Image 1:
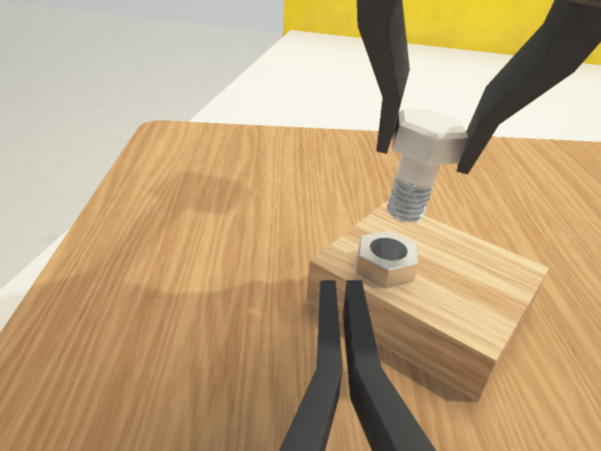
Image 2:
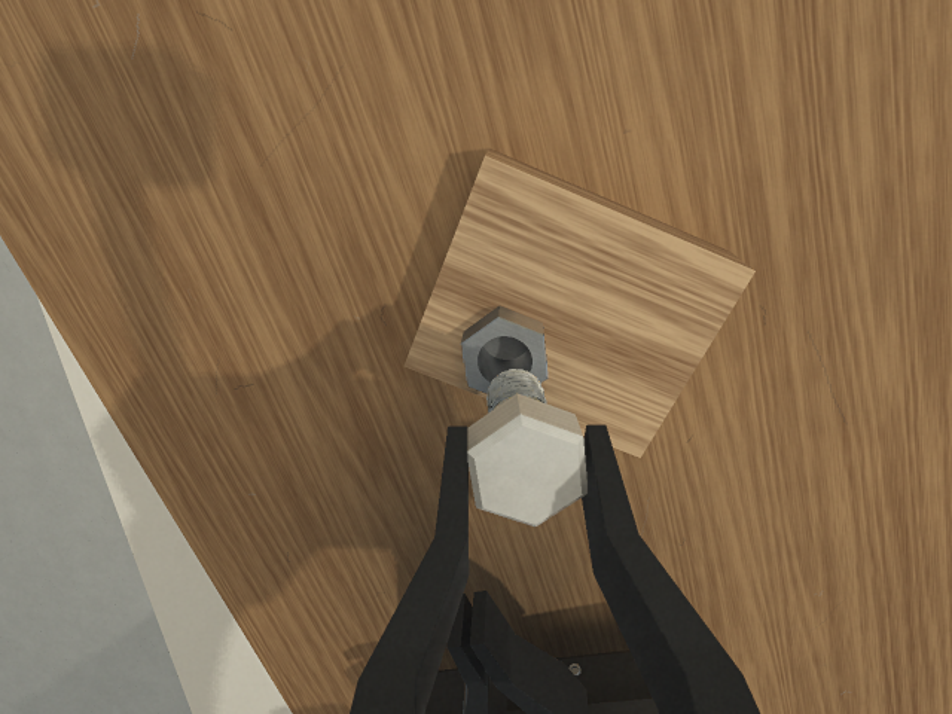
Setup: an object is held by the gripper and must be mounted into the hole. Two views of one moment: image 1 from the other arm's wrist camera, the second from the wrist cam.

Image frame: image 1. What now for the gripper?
Swing the object's rear end 5° left, pivoting on its tip. Move the object 3 mm left and 1 mm to the far side. Then slide it straight in.
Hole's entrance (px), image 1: [388, 248]
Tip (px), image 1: [404, 213]
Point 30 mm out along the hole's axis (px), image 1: [400, 190]
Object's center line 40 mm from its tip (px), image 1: [432, 123]
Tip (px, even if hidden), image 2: [515, 394]
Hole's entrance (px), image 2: [504, 361]
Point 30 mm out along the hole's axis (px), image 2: [501, 408]
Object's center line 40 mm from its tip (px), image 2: [528, 473]
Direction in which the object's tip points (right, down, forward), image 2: [-0.01, -0.37, 0.93]
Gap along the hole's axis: 20 mm
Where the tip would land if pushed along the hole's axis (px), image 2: [515, 364]
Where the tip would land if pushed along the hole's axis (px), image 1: [396, 251]
